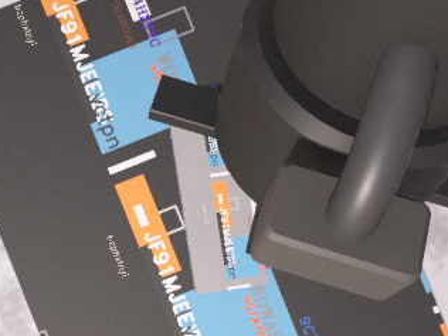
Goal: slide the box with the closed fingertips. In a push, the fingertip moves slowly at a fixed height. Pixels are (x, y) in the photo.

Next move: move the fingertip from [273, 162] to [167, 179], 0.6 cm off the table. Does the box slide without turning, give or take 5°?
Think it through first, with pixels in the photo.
In the photo, it goes mostly left.
The center of mass is at [216, 204].
The push's line passes above the center of mass.
Pushing left, above the center of mass, turns it counterclockwise.
Answer: No
